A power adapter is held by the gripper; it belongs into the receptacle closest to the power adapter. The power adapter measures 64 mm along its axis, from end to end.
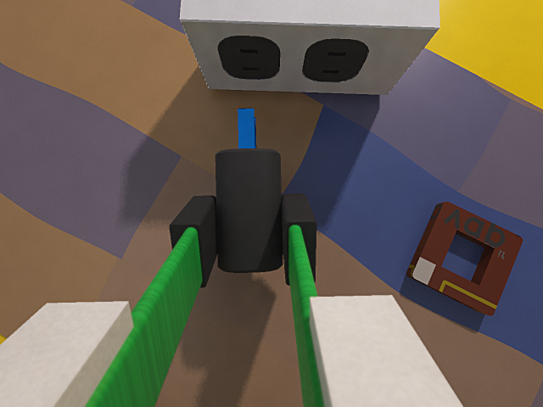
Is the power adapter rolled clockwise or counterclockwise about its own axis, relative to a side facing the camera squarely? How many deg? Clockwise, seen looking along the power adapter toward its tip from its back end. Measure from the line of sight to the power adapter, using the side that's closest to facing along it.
counterclockwise, 4°
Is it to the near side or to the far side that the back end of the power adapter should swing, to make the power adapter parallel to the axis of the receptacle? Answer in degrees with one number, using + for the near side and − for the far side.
7
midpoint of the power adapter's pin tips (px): (247, 113)
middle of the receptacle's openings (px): (250, 60)
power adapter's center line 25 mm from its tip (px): (248, 173)
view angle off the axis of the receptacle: 58°
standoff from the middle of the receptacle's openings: 23.1 mm
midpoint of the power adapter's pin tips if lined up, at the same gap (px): (247, 112)
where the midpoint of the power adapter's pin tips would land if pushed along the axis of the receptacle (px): (249, 60)
